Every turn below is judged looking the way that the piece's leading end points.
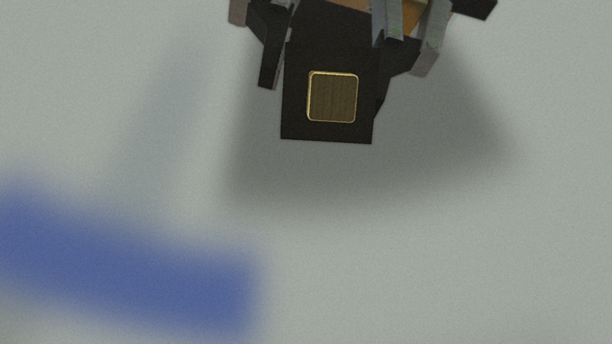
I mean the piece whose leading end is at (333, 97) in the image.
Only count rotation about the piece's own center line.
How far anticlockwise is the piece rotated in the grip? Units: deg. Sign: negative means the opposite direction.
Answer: -12

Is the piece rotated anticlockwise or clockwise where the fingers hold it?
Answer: clockwise
